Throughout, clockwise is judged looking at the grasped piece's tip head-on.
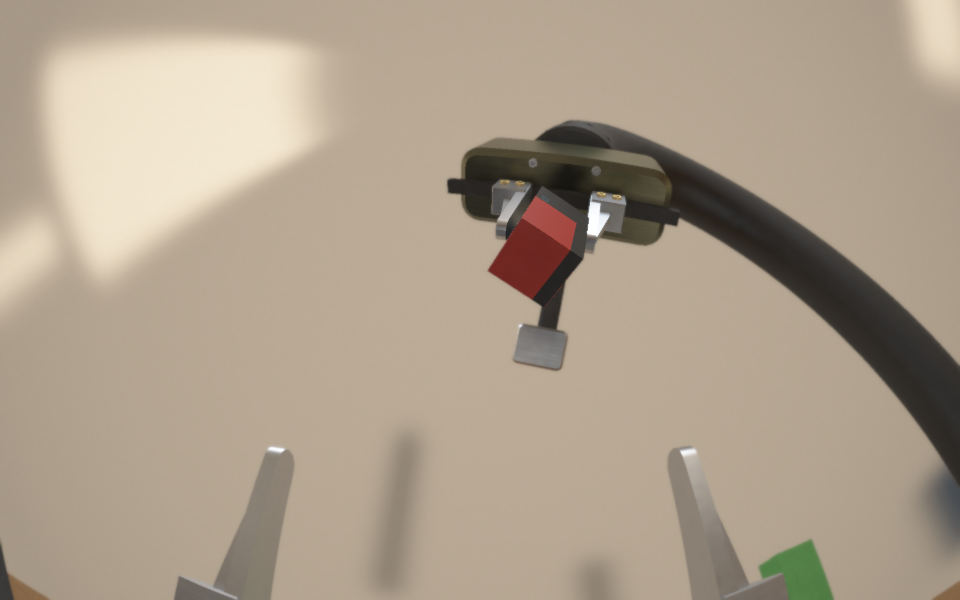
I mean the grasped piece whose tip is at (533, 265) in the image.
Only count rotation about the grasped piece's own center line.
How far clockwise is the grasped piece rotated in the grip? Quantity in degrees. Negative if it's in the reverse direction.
27.4
